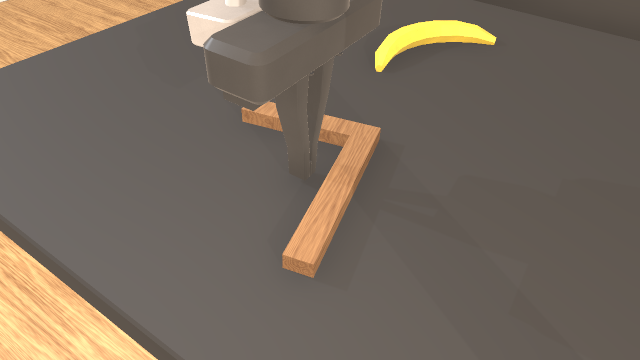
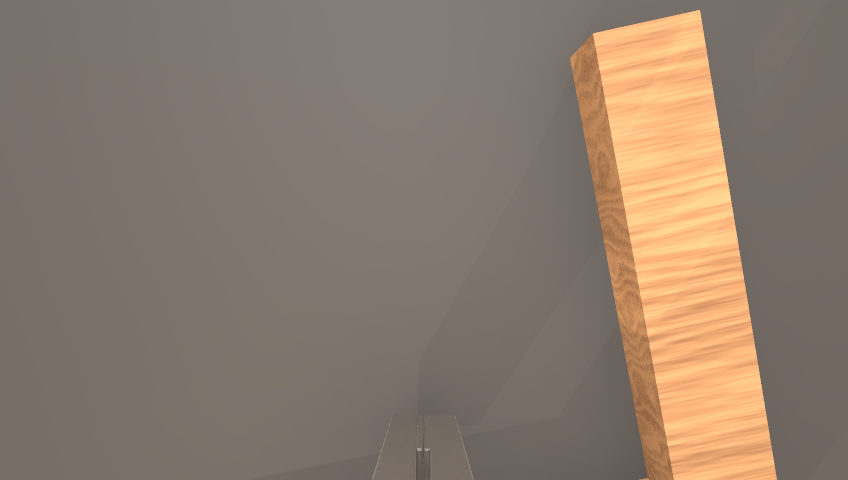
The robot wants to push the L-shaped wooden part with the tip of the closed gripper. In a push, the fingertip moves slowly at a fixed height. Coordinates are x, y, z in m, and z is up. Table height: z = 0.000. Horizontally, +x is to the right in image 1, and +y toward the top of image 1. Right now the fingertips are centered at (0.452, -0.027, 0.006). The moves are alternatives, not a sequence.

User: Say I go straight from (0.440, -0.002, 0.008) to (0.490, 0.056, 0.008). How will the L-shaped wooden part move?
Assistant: It slides, and turns clockwise by about 15° (seen from above).

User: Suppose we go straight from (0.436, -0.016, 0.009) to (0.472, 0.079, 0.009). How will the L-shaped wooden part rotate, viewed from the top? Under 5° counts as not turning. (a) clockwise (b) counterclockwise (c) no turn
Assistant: a

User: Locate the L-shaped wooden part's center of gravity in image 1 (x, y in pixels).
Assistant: (321, 159)
